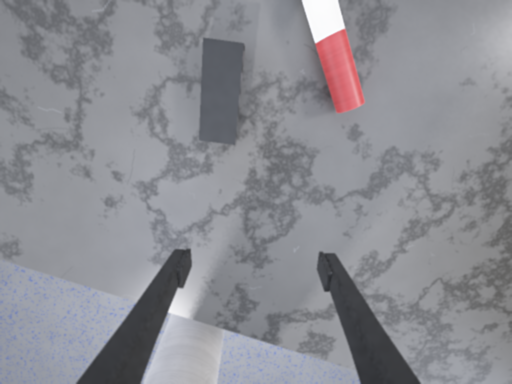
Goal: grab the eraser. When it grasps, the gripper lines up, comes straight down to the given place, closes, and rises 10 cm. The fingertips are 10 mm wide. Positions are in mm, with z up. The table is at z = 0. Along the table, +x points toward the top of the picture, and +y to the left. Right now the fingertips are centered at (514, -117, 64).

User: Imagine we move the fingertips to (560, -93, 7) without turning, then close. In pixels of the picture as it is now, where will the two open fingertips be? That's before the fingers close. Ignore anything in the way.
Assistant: (169, 141) and (266, 144)

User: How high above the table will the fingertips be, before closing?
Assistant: 7 mm

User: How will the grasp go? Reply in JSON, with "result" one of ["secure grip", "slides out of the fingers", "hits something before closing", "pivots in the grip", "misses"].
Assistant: {"result": "secure grip"}

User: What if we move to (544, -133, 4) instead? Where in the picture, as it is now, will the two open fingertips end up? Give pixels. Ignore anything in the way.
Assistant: (233, 164) and (324, 167)

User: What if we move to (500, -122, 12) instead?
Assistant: (219, 229) and (306, 231)

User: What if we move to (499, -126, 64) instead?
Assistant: (212, 282) and (332, 285)

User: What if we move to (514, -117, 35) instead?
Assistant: (203, 227) and (306, 230)

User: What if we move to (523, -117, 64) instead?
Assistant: (189, 240) and (319, 243)

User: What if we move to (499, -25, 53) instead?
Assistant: (30, 266) and (142, 269)
